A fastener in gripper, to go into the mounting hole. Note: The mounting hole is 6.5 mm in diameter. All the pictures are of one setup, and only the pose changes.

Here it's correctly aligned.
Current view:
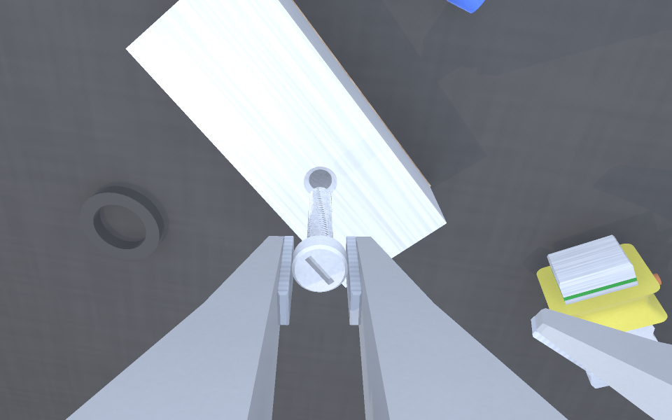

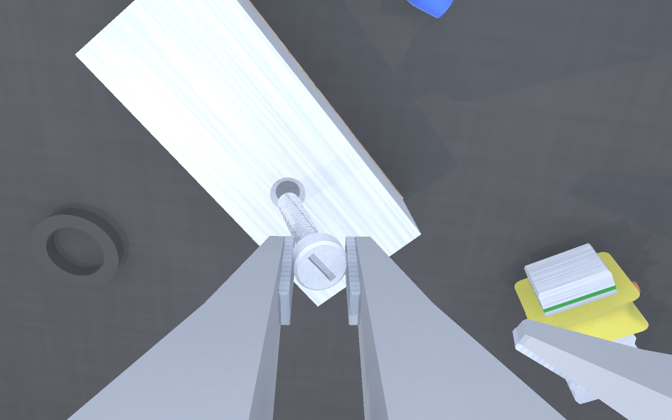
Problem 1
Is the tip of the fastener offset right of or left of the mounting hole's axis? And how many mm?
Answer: Right, 0.2 mm
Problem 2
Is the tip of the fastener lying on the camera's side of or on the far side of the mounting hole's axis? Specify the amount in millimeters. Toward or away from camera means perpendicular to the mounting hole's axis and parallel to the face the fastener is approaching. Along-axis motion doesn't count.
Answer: Far side, 1.5 mm
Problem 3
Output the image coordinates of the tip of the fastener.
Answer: [288, 202]
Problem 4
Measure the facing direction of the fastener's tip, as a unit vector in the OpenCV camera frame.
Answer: [-0.27, -0.39, 0.88]

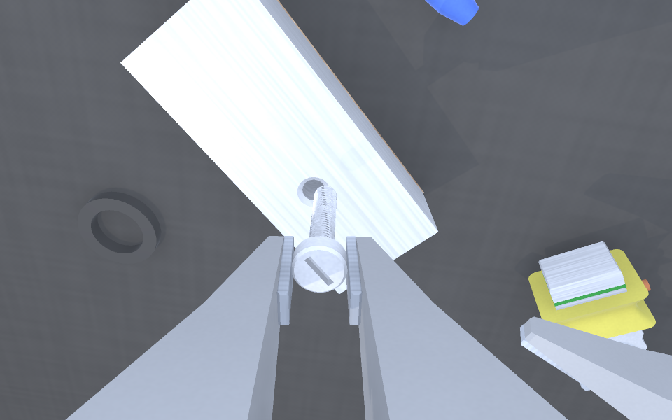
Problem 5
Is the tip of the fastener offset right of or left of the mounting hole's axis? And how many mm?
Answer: Right, 3.2 mm
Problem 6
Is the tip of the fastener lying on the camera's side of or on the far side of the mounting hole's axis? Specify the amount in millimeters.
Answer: Camera's side, 4.1 mm
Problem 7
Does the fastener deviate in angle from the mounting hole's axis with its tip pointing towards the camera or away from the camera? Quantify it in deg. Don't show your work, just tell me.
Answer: 0 deg
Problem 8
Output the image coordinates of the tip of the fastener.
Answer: [325, 195]
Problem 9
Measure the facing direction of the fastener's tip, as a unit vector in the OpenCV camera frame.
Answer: [0.02, -0.46, 0.89]

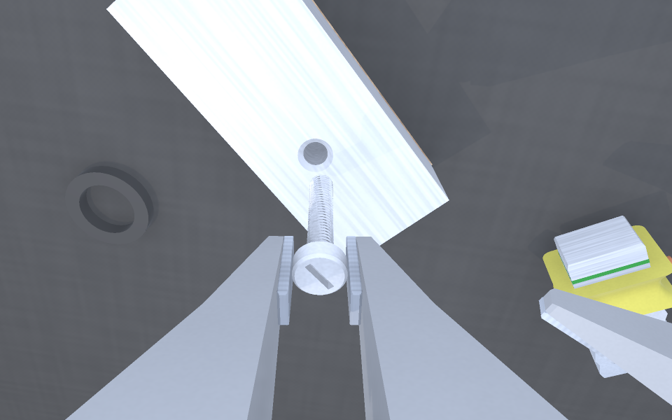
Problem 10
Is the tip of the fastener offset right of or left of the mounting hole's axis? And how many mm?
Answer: Right, 1.7 mm
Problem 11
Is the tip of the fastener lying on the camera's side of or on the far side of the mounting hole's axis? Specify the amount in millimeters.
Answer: Far side, 5.6 mm
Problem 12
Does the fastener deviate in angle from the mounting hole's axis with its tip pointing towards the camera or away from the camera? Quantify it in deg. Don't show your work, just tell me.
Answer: Towards, 9 deg
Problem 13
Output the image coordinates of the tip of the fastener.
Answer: [321, 183]
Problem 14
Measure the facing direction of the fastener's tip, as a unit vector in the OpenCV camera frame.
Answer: [-0.01, -0.58, 0.82]

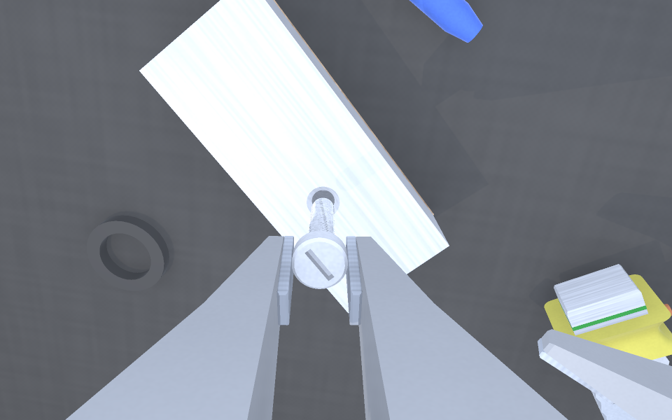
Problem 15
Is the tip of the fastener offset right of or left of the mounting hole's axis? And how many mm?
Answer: 0.0 mm
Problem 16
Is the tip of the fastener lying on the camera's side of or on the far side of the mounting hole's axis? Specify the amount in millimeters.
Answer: Camera's side, 1.6 mm
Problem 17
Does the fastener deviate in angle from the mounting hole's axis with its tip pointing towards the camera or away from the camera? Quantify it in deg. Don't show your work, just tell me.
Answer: 0 deg
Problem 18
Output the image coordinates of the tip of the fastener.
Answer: [322, 207]
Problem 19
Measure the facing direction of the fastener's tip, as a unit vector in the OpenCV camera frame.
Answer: [0.00, -0.33, 0.94]

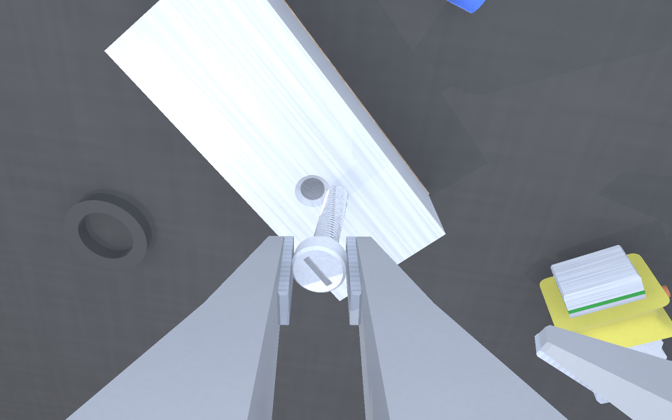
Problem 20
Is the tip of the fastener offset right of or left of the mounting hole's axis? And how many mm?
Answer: Right, 6.6 mm
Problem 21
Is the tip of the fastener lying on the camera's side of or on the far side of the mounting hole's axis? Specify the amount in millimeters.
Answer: Far side, 0.3 mm
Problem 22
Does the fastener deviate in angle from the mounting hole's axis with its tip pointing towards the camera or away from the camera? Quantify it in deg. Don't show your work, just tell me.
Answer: Towards, 1 deg
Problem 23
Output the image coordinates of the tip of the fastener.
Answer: [337, 195]
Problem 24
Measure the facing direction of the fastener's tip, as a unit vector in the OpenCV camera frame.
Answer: [0.12, -0.47, 0.88]

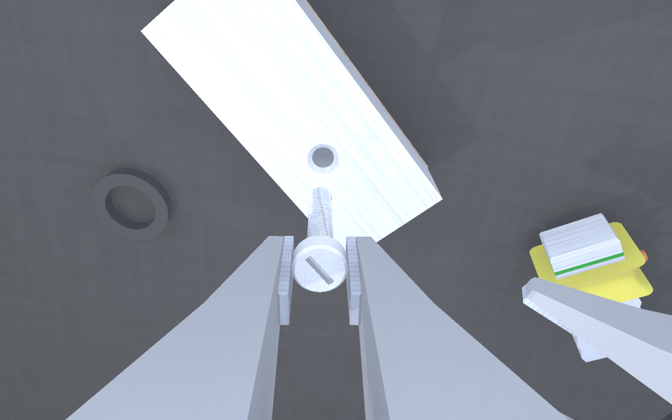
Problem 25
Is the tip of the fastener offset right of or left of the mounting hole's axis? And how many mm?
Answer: Left, 0.8 mm
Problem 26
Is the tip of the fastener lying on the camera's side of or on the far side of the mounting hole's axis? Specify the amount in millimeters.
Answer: Far side, 2.7 mm
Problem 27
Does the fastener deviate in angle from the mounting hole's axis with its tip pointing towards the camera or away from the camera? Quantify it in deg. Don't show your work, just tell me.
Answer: 0 deg
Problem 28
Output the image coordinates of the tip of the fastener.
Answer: [320, 196]
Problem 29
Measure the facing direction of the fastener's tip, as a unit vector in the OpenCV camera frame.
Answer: [-0.02, -0.45, 0.89]

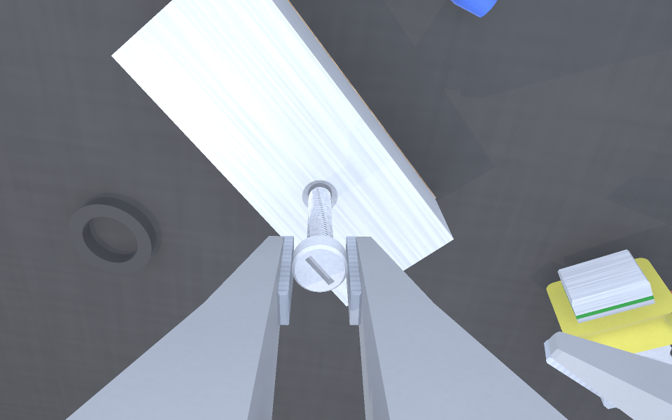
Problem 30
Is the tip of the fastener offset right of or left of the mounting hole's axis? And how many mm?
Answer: 0.0 mm
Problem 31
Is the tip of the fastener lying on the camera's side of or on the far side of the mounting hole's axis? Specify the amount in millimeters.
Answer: 0.0 mm
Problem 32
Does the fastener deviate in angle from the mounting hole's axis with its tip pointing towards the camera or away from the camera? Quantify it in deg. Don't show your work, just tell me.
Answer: 0 deg
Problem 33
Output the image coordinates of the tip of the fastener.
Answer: [320, 196]
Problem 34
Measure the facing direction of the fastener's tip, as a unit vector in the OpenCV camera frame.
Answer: [-0.03, -0.45, 0.89]
